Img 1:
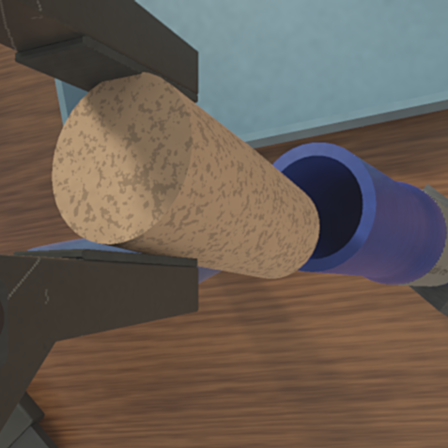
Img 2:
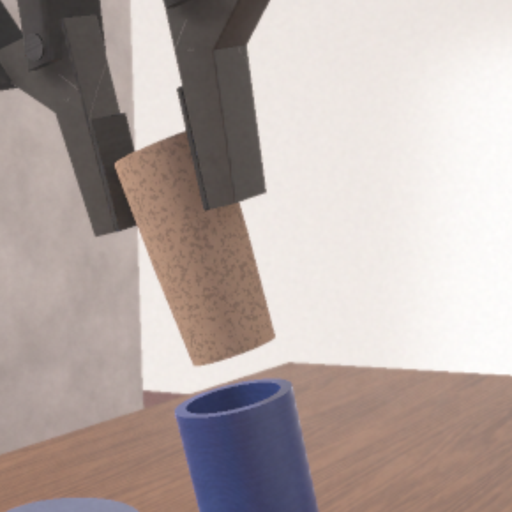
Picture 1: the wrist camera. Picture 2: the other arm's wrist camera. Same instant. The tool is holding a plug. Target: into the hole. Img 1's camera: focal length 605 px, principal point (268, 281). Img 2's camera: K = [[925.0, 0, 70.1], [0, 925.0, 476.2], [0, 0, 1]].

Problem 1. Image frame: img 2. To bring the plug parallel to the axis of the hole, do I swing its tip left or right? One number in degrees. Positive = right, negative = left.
-6
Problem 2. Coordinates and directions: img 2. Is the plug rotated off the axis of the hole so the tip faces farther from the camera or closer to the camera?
Closer
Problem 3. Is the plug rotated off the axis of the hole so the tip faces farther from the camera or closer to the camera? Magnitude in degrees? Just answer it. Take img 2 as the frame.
Closer, 4°
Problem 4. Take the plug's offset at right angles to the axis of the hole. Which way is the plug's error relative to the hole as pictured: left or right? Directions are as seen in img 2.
Right
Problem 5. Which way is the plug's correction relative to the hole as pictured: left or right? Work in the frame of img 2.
Left
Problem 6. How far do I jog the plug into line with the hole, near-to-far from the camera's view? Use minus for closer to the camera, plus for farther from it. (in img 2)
+5.3 mm
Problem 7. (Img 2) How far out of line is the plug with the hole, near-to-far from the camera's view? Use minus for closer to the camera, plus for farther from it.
-5.3 mm
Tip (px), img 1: (274, 230)
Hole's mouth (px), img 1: (312, 207)
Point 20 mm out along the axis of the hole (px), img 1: (262, 190)
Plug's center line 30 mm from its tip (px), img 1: (166, 179)
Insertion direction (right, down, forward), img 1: [0.44, 0.01, 0.90]
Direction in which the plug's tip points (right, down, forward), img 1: [0.44, 0.13, 0.89]
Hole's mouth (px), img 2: (232, 397)
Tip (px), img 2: (234, 350)
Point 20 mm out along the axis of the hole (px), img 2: (209, 297)
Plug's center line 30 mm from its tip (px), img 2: (181, 193)
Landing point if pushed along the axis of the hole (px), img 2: (245, 401)
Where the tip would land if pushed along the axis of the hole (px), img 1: (298, 235)
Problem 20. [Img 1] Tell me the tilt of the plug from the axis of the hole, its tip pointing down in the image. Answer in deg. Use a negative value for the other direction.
6
